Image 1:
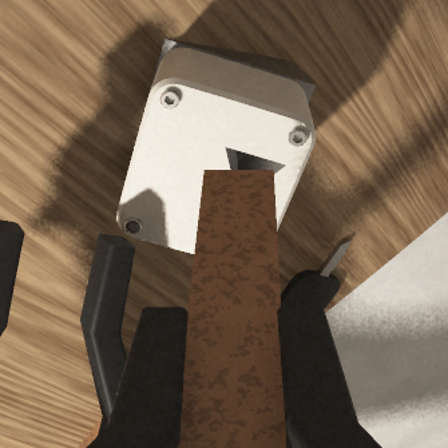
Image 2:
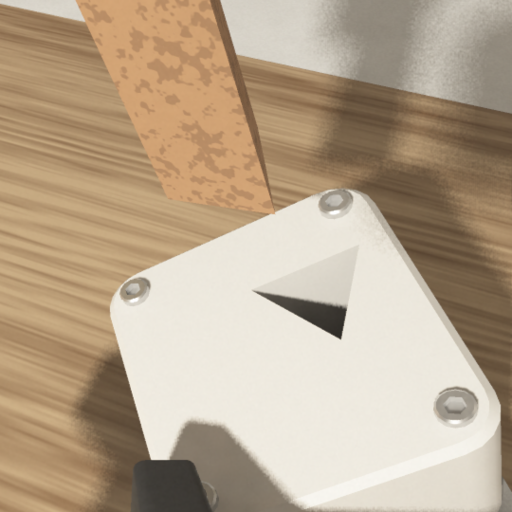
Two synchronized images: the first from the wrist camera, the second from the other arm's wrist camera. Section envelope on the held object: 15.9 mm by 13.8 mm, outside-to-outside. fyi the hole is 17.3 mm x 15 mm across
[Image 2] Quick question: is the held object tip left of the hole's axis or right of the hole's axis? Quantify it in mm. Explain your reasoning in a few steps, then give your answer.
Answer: Tip at (232, 179), hole at (315, 290)
Gap along the axis ≈ 22.1 mm
Pushed straight in, it lands at (267, 274)
Its miss has a component of 40.3 px left
Scale that way ≈ 6.82 px/mm
Offset = 40.3 / 6.82 = 5.9 mm
=> 5.9 mm left
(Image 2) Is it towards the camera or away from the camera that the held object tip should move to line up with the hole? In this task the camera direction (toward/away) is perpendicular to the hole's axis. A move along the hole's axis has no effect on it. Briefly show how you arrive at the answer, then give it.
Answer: Image 2: tip at (232, 179), hole at (315, 290)
Image 1: tip at (239, 186), hole at (250, 171)
Let g be the gap along the axis, d the offset away from image 2's camera, and s the offset to the right in image 2
s ≈ -5.9 mm
In image 2 it looks 18.0 mm out along the axis: 0.61 g + 0.8 d + 0.03 s = 18.0
In image 1 it looks 3.3 mm out along the axis: 0.47 g - 0.79 d + 0.39 s = 3.3
Solving: g = 22.0 mm, d = 6.0 mm
=> Towards
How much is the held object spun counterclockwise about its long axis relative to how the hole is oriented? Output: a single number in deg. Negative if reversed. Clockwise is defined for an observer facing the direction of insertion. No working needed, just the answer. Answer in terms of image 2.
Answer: 19
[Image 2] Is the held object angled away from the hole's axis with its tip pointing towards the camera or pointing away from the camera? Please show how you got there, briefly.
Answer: If it were straight, the held object would be seen about 46° from end-on
It's seen about 42° from end-on
Its tail end leans 46 - 42 = 4° towards the camera, so its tip points away from the camera
=> Away
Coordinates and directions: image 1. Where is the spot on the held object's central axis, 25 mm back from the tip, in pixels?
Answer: (237, 254)
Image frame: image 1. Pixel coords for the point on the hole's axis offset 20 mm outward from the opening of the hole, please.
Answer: (251, 210)
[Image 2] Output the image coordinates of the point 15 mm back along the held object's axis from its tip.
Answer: (205, 102)
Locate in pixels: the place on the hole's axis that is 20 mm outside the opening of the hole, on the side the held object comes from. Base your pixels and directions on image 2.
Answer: (289, 203)
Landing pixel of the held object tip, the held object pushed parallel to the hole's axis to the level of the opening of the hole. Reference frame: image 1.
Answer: (238, 145)
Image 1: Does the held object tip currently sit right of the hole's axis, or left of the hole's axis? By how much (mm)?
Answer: 2.8 mm left
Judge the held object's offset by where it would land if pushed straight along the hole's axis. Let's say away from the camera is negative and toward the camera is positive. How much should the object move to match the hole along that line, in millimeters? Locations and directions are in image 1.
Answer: -7.9 mm
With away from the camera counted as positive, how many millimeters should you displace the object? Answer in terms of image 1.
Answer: 7.9 mm
